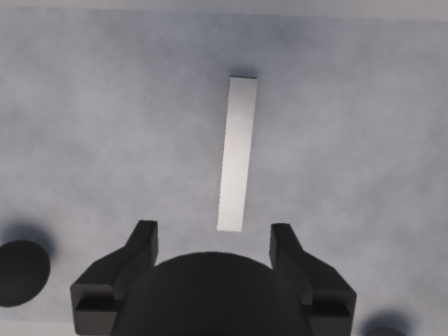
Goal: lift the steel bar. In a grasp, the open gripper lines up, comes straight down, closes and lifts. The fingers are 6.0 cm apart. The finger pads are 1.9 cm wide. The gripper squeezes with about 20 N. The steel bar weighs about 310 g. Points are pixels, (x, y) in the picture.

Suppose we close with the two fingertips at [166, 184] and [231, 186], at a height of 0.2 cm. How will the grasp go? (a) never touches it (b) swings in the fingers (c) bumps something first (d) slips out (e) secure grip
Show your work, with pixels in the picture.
Way in: a finger hits the steel bar at [232, 181].
Answer: c
